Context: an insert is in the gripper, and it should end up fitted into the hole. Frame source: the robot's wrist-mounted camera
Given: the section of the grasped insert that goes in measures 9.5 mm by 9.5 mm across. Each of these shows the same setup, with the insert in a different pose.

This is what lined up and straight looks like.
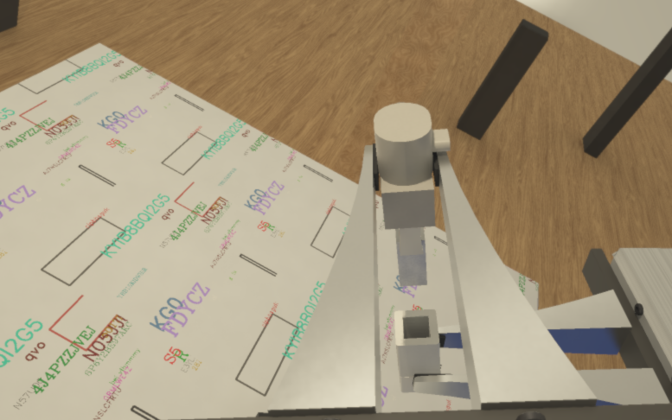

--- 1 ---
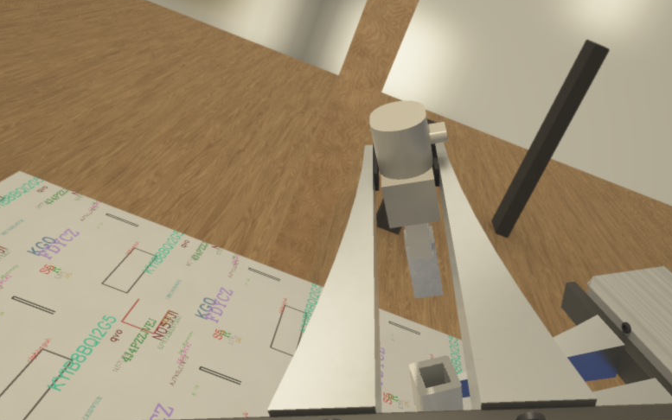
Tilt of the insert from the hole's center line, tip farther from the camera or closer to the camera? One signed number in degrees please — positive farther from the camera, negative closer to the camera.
0.7
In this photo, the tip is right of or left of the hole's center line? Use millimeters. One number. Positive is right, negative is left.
0.9
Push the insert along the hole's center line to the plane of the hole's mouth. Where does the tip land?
(437, 382)
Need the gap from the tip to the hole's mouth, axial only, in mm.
45.8 mm

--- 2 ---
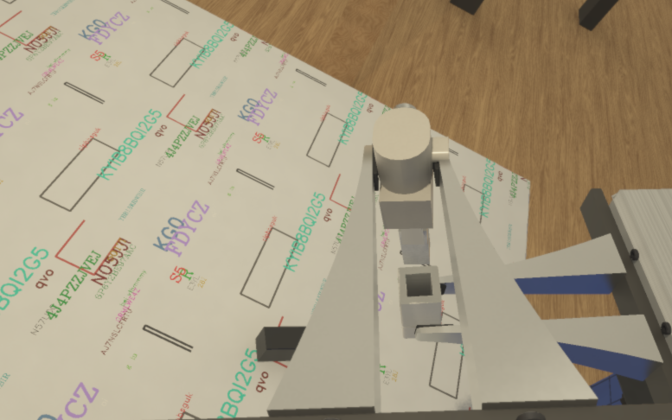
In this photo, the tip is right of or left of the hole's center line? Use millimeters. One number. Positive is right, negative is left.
-0.1
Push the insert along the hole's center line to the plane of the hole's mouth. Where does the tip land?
(418, 281)
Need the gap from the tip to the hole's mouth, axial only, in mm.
20.5 mm

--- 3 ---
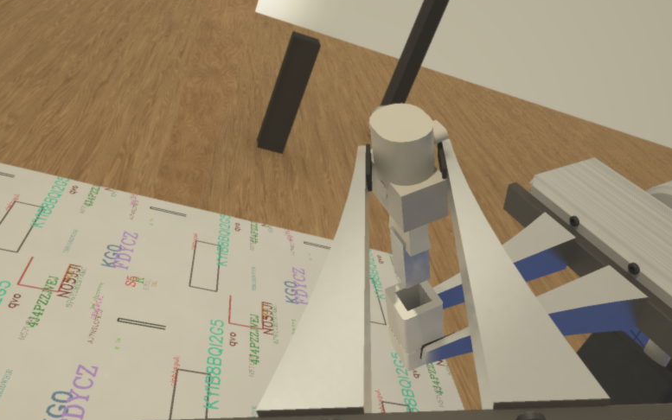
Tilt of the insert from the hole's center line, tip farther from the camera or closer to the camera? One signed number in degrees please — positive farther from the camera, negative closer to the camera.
0.1
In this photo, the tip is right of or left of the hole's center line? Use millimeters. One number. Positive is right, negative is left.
0.0
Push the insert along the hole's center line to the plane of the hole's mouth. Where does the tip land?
(413, 296)
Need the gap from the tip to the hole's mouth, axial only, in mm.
11.4 mm
